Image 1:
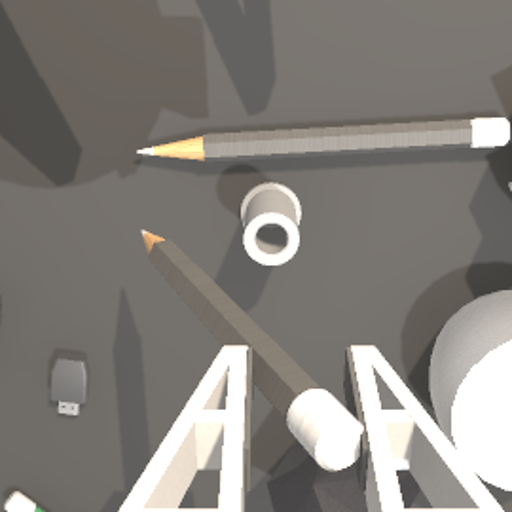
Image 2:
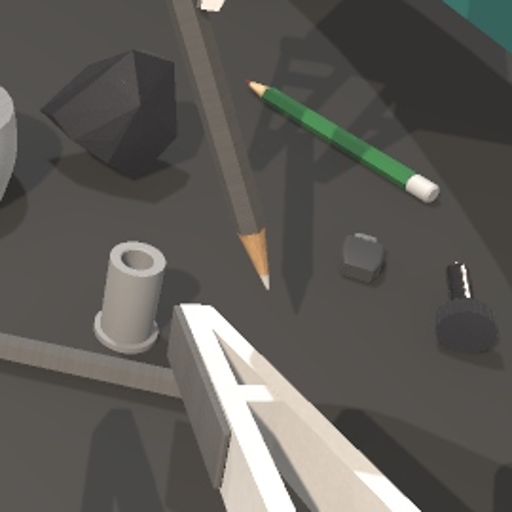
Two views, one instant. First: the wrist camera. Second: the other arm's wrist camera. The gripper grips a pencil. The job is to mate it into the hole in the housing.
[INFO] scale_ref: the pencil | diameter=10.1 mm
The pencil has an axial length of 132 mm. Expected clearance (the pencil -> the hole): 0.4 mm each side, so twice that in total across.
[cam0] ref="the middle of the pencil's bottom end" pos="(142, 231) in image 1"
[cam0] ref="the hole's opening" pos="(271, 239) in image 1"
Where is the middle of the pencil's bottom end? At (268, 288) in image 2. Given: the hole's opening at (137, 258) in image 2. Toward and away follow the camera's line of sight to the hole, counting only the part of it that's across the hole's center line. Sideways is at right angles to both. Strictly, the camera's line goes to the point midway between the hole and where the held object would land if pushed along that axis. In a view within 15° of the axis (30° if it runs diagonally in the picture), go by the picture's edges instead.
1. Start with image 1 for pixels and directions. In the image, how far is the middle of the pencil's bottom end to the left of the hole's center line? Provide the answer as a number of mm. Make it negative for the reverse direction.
41.8

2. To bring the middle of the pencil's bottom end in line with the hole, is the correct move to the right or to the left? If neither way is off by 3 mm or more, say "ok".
right
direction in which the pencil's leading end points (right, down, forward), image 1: [-0.41, -0.29, 0.87]

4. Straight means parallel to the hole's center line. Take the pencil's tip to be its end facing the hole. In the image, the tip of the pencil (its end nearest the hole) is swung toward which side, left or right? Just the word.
left

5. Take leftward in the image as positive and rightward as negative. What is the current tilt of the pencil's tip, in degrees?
23°
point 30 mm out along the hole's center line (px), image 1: (272, 271)
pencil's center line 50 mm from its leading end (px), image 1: (191, 284)
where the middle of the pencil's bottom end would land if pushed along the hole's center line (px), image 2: (266, 294)
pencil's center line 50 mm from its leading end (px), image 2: (230, 156)
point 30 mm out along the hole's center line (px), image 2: (150, 186)
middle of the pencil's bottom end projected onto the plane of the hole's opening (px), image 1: (144, 229)
